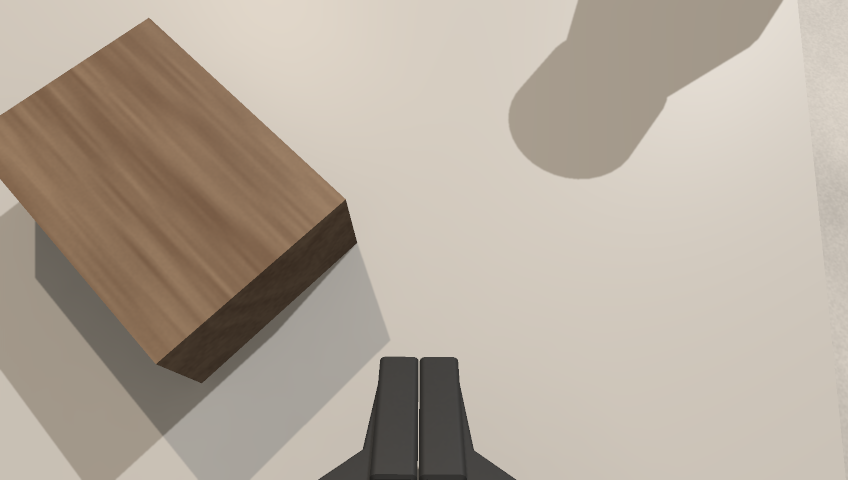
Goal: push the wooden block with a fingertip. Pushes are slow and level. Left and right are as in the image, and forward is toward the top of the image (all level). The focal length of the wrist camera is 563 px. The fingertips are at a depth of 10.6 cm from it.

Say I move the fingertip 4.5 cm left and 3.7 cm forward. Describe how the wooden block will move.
It slides along with almost no turn.
